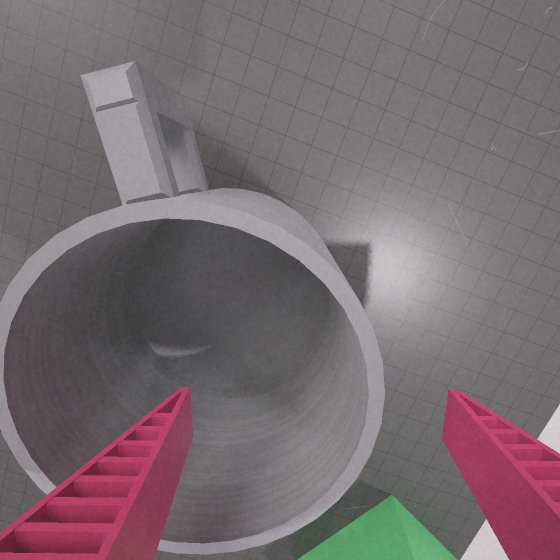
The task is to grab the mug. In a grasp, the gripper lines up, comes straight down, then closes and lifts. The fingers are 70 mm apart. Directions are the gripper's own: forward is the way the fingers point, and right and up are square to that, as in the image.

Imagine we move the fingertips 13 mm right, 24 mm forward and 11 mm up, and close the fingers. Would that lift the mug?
Yes

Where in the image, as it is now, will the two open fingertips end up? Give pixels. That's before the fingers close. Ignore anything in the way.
(244, 339) and (457, 341)
